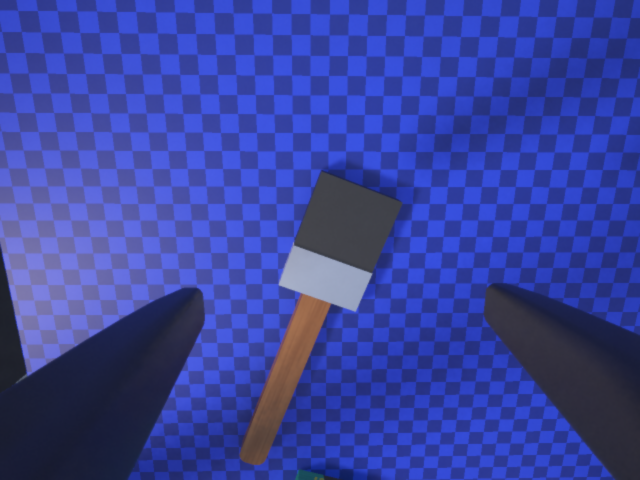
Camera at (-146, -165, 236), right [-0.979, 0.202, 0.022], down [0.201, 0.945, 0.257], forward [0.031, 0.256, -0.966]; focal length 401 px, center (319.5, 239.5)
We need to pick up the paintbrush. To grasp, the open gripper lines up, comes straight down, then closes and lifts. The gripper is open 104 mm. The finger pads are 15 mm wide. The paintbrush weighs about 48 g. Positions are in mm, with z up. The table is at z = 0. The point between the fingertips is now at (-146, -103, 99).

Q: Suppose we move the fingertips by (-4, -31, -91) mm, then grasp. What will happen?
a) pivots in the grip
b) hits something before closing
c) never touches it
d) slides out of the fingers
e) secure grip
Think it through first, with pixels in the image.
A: Open fingertips: (237, 187) and (420, 186)
Their height above the table: 8 mm
Way in: clear.
The fingers overlap it by 4 mm from their tips.
They meet a corner or a slope.
That's too steep for friction to hold.
Answer: d

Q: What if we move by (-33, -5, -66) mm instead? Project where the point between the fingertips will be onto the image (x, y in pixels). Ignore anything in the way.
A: (396, 231)

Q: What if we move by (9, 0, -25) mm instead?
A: (319, 284)

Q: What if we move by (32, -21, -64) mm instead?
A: (266, 227)

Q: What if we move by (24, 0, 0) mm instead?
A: (283, 316)

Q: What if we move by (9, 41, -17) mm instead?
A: (338, 376)

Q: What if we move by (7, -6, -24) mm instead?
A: (321, 271)

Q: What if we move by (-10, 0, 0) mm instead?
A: (371, 298)

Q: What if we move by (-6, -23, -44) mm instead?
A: (341, 215)
